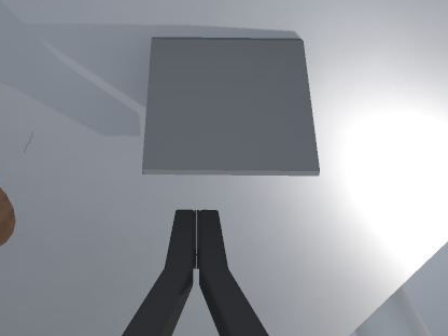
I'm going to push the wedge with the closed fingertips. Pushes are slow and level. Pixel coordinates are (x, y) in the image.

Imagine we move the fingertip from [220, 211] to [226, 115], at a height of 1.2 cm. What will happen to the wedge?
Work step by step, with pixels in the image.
In the image, it goes mostly up.
The center of mass is at [226, 105].
The push's line passes through the center of mass.
Pushing up, through the center of mass, slides it with almost no turn.
Answer: It slides along with almost no turn.
